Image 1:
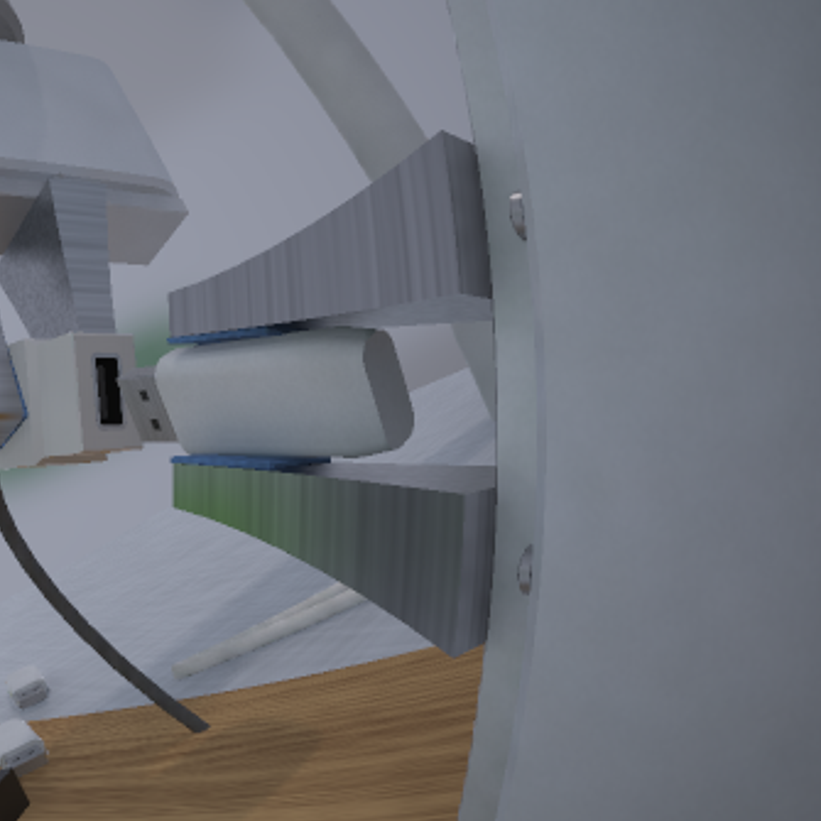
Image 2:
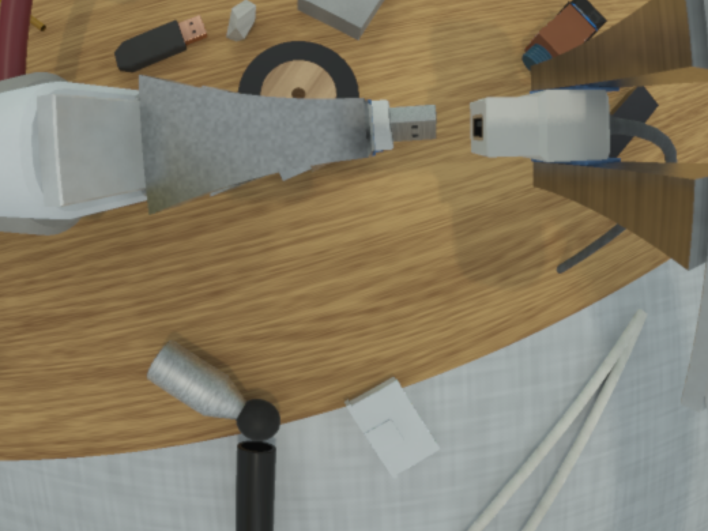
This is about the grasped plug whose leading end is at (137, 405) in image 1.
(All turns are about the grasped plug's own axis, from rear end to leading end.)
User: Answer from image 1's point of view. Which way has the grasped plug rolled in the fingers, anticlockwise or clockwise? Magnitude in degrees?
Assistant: anticlockwise, 26°

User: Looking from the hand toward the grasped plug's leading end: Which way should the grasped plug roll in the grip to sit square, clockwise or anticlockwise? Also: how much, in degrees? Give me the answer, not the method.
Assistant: clockwise, 26°
